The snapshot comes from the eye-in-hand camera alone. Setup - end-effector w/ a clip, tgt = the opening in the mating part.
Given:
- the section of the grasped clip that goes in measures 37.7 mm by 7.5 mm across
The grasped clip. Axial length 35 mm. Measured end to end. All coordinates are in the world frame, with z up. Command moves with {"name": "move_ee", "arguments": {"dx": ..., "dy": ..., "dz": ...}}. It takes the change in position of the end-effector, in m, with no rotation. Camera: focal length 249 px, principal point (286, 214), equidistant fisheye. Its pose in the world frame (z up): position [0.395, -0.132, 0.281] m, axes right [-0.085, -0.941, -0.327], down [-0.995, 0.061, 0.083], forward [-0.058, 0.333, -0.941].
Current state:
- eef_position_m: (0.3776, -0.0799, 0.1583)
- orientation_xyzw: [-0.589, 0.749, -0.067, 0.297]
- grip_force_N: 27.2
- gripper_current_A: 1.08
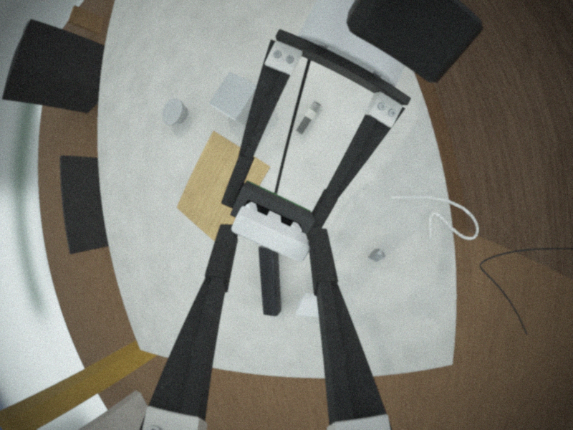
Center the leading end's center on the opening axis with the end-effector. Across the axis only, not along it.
{"name": "move_ee", "arguments": {"dx": 0.0001, "dy": 0.0002, "dz": 0.0001}}
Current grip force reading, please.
27.2 N
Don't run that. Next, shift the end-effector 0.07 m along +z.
{"name": "move_ee", "arguments": {"dx": 0.0000, "dy": 0.0000, "dz": 0.0700}}
